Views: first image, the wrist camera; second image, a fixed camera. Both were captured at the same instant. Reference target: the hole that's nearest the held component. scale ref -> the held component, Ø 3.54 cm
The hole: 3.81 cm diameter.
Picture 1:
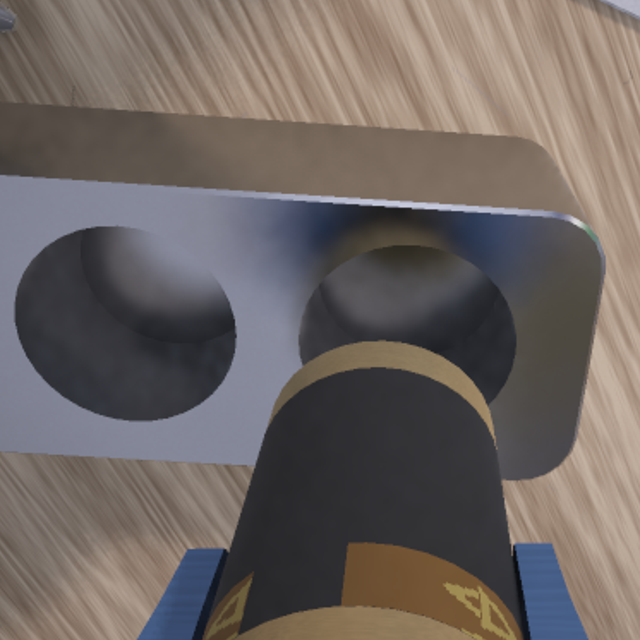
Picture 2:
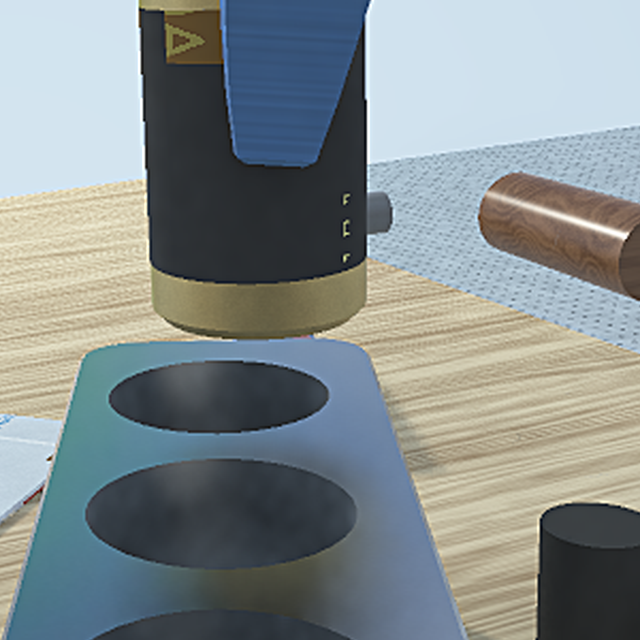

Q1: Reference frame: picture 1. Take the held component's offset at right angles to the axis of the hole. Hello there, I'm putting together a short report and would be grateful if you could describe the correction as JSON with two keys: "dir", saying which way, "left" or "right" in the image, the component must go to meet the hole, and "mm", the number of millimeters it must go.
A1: {"dir": "right", "mm": 3.6}
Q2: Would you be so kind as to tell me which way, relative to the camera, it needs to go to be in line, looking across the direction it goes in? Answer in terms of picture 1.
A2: Toward the camera
